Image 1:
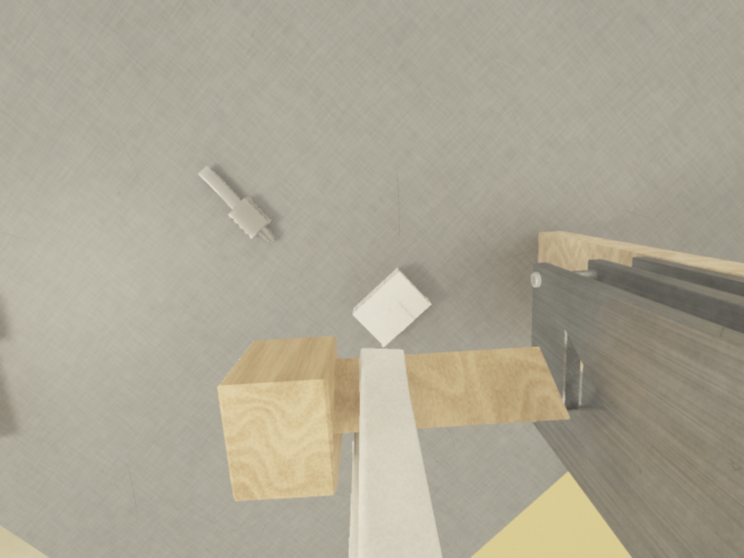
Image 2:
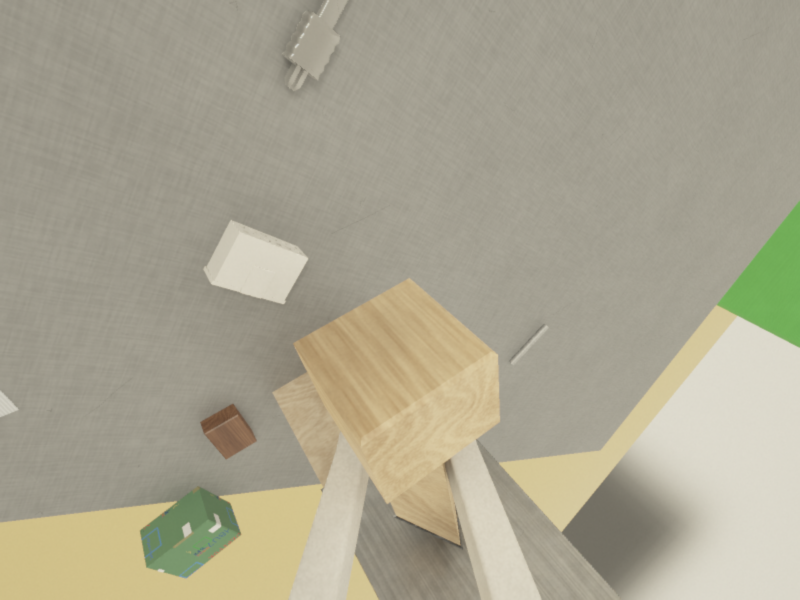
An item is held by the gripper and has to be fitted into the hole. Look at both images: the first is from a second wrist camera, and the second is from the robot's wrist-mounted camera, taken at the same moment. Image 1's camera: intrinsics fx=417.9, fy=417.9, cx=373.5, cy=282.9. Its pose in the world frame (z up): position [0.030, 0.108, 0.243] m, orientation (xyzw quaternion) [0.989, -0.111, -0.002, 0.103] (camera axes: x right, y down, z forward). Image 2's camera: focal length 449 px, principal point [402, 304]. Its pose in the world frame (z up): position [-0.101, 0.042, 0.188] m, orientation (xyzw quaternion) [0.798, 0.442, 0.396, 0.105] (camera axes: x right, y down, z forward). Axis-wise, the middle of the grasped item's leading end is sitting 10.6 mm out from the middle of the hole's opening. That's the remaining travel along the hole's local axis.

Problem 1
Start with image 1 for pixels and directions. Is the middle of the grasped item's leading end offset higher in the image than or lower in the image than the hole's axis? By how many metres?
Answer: 0.003 m lower

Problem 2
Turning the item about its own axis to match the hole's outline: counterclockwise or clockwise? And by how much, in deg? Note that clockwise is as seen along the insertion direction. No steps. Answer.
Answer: 0°

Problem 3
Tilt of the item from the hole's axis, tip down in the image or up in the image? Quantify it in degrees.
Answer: 0°

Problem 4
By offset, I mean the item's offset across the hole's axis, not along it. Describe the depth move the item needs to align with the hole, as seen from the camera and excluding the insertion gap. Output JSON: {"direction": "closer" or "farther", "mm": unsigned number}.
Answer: {"direction": "farther", "mm": 3}

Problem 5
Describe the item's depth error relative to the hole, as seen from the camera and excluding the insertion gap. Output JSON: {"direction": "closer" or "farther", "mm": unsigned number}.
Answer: {"direction": "closer", "mm": 3}
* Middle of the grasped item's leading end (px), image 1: [547, 394]
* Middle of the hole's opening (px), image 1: [576, 382]
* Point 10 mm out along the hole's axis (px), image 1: [544, 384]
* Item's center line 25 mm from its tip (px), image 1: [467, 399]
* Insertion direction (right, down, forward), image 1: [1.00, -0.06, 0.01]
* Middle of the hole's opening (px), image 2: [435, 511]
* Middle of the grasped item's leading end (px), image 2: [435, 510]
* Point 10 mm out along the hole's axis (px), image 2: [432, 500]
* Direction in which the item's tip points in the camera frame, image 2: [0.16, 0.71, 0.68]
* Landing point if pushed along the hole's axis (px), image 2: [438, 521]
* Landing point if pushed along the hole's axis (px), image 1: [581, 392]
